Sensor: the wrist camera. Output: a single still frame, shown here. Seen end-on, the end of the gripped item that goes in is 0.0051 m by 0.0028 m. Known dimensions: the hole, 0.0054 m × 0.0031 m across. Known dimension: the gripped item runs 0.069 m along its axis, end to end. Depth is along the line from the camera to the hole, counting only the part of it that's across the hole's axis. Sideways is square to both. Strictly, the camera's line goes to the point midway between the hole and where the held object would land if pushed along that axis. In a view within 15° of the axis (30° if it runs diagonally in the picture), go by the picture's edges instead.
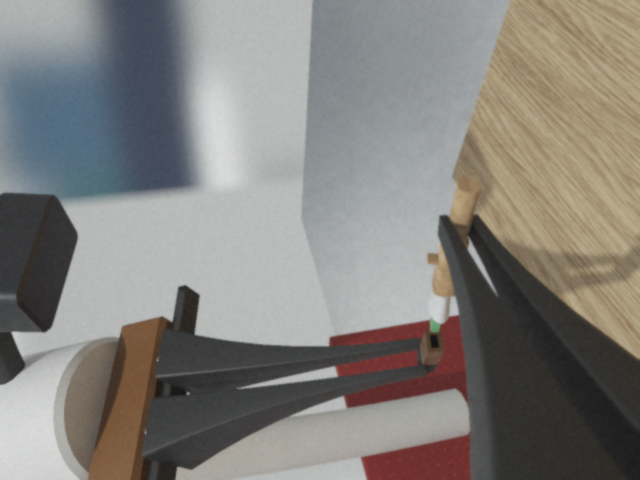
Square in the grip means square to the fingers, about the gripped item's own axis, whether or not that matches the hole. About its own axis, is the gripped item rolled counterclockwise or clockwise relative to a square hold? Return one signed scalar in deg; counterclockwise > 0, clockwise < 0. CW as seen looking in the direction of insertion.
-6

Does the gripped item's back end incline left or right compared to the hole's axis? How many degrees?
5° left

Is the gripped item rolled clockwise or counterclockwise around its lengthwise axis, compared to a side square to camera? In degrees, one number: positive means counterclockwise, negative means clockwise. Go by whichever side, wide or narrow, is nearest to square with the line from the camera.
15

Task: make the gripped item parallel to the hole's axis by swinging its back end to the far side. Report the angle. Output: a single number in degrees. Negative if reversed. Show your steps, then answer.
If it were straight, the gripped item would be seen about 27° from end-on
It's seen about 37° from end-on
Its back end leans 37 - 27 = 10° to the far side, so its tip points to the near side
Final answer: -10

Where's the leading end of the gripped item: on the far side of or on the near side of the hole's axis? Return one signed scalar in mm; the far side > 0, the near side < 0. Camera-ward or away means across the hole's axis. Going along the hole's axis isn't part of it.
4.4

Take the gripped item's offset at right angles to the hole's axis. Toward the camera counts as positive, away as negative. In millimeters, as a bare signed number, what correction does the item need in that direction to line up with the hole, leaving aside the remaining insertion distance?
4.4

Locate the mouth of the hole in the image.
(434, 341)

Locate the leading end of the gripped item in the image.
(434, 326)

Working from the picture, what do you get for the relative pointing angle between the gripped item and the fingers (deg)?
74

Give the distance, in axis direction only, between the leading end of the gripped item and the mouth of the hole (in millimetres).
2.4

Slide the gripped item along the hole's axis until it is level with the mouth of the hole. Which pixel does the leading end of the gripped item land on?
(432, 329)

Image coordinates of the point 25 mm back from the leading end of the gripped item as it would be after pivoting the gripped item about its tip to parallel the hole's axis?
(446, 295)
